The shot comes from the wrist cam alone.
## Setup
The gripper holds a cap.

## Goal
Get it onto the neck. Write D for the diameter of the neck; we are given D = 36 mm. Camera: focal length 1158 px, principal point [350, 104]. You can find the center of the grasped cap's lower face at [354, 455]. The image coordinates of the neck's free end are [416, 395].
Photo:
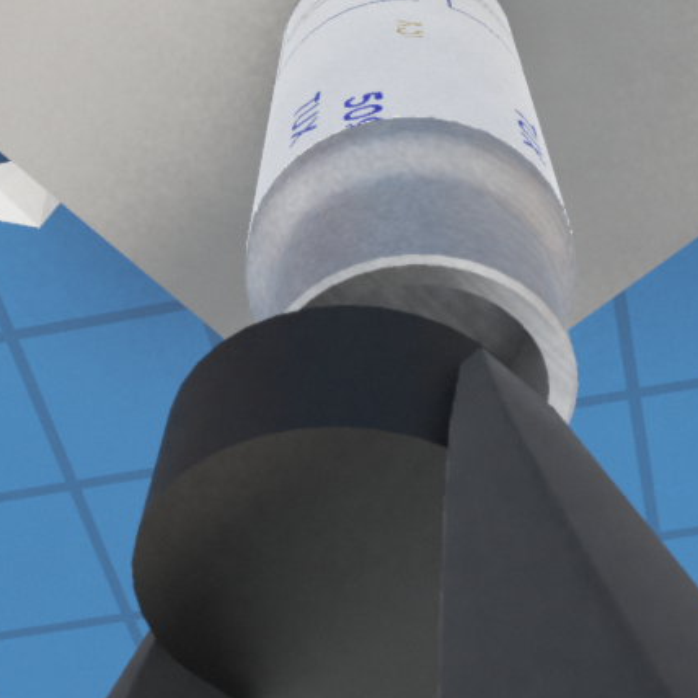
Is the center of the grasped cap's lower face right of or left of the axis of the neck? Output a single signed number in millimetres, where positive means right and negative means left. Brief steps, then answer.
Leading end at [354, 455], neck at [416, 395]
Gap along the axis ≈ 7.8 mm
Pushed straight on, it lands at [355, 406]
Its miss has a component of 61.7 px left
Scale that way ≈ 8.92 px/mm
Offset = 61.7 / 8.92 = 6.9 mm
Answer: -6.9

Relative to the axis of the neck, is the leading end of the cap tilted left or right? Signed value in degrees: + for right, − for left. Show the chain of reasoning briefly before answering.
Leading end at [354, 455]
10 mm back along its center line: [350, 530]
If it were straight, that would be at [353, 526]
The difference has a component of 3.6 px left
At about 10.14 px/mm, that's 3.6 / 10.14 = 0.4 mm
Its back end leans asin(0.4 / 10) = 2° that way, so its leading end points right
Answer: 2

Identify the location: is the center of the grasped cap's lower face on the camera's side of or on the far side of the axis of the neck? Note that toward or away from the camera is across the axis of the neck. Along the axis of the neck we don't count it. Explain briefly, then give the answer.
Leading end at [354, 455], neck at [416, 395]
Gap along the axis ≈ 7.8 mm
Pushed straight on, it lands at [355, 406]
Its miss has a component of 11.1 px away from the camera
Scale that way ≈ 7.11 px/mm
Offset = 11.1 / 7.11 = 1.6 mm
Answer: Far side

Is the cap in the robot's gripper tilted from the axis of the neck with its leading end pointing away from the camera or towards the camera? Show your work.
Leading end at [354, 455]
10 mm back along its center line: [350, 530]
If it were straight, that would be at [353, 526]
The difference has a component of 3.6 px away from the camera
At about 7.62 px/mm, that's 3.6 / 7.62 = 0.5 mm
Its back end leans asin(0.5 / 10) = 3° that way, so its leading end points towards the camera
Answer: Towards
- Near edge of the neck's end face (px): [416, 264]
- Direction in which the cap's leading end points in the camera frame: [0.05, -0.47, 0.88]
